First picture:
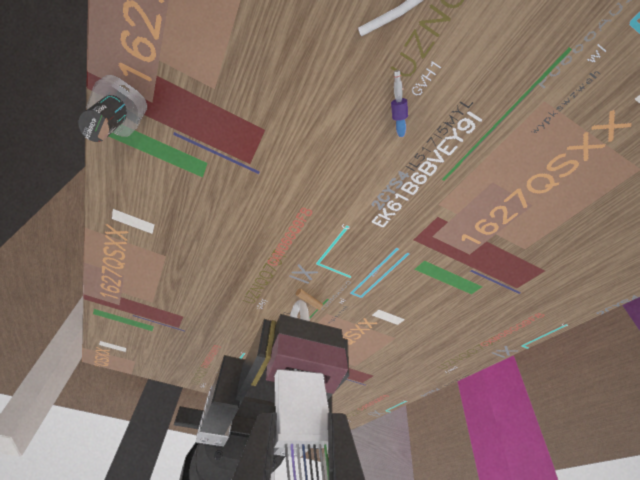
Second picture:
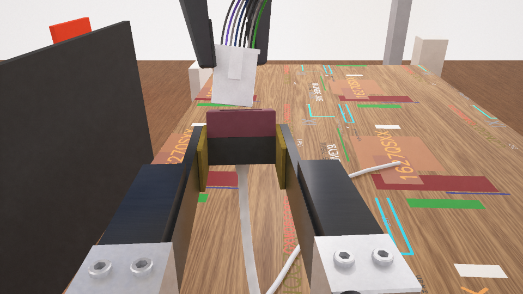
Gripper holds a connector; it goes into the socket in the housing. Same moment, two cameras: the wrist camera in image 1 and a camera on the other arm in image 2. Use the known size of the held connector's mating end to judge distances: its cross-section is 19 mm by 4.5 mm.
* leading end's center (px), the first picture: (299, 374)
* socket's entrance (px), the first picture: (306, 375)
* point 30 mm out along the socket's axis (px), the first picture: (308, 450)
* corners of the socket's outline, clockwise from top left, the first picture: (286, 366), (331, 376), (326, 384), (282, 374)
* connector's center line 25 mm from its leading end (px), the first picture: (305, 441)
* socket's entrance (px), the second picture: (240, 109)
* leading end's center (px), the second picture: (231, 104)
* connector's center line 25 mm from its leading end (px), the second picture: (236, 49)
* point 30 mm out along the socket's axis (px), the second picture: (239, 42)
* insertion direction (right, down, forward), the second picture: [0.01, 0.99, 0.17]
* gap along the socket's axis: 2.3 mm
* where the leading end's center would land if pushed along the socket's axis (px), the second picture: (231, 109)
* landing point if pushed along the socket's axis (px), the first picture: (299, 369)

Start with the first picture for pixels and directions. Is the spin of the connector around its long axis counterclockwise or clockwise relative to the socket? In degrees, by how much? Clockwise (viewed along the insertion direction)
counterclockwise, 1 degree

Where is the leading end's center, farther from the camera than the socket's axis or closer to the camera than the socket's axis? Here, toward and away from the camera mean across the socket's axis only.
closer

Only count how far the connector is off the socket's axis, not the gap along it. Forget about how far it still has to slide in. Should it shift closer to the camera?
No

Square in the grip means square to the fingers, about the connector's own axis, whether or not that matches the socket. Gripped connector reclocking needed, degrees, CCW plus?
+20°

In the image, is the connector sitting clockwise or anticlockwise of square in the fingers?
clockwise

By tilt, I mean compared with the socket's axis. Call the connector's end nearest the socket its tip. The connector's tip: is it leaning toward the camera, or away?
toward

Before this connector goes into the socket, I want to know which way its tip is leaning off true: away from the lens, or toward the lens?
Toward the lens

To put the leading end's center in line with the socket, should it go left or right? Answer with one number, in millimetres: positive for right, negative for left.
3.2

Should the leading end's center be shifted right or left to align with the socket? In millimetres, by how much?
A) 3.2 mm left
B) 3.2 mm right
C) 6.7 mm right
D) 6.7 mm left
B

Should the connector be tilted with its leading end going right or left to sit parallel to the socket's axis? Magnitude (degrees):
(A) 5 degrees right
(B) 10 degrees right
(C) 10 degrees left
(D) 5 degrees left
A

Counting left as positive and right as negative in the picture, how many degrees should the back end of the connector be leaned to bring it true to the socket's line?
5°

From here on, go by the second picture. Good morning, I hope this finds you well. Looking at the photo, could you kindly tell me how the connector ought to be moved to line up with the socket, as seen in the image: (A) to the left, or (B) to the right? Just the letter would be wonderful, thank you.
B

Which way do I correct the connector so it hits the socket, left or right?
right
